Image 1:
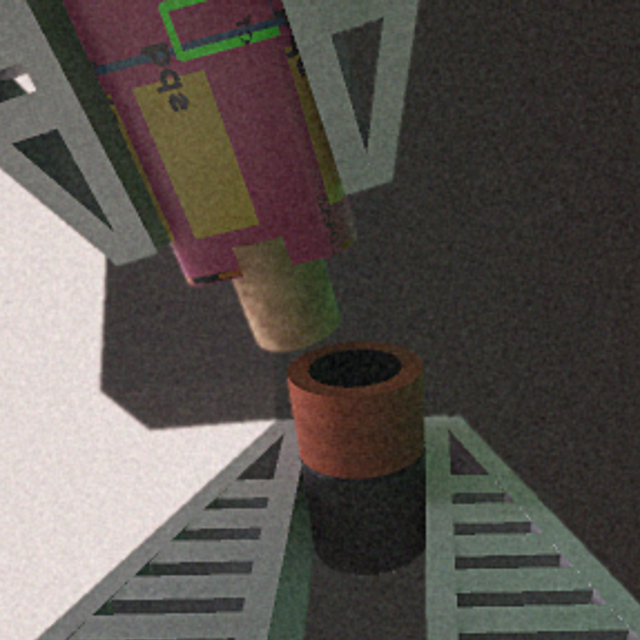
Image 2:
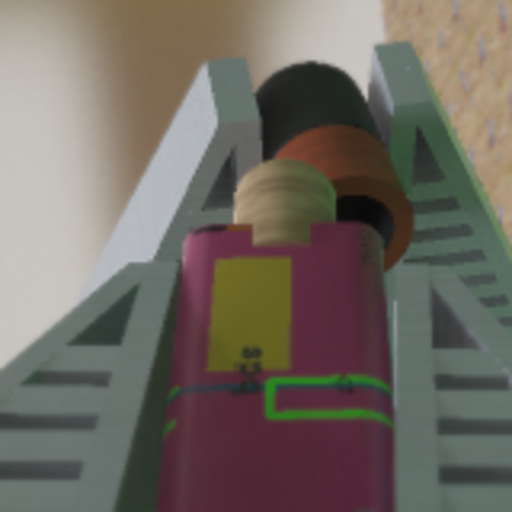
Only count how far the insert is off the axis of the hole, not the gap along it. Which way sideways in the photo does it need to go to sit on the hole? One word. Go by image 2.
right
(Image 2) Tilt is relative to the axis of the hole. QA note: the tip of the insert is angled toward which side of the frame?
Right
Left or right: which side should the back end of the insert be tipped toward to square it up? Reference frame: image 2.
Right
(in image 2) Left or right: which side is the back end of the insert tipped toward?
Left
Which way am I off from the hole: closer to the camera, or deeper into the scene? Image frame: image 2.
Closer to the camera.
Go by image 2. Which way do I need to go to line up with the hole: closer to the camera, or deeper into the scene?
Deeper into the scene.
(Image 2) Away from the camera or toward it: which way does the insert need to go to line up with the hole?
away
